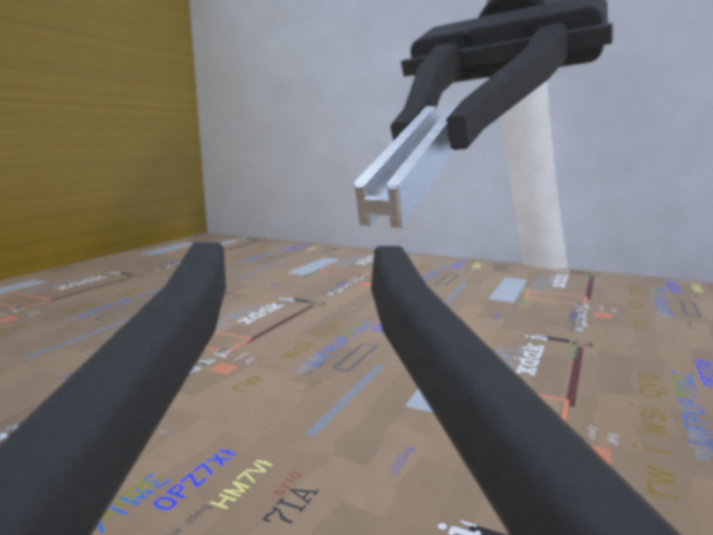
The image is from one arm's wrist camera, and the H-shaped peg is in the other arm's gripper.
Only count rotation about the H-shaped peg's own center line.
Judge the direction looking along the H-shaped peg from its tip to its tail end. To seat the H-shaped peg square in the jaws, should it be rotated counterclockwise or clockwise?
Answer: Counterclockwise
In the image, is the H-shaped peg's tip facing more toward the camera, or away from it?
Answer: Toward
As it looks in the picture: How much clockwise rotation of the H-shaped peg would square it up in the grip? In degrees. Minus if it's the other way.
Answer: -7
